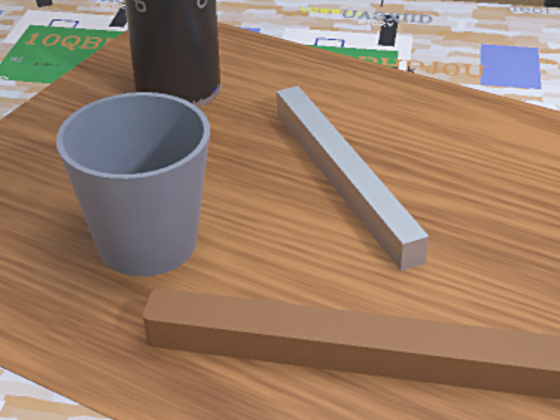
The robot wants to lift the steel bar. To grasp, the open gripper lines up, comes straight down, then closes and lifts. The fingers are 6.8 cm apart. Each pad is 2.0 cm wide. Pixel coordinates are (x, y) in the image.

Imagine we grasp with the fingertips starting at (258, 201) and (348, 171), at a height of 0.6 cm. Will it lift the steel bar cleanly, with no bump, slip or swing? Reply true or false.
false
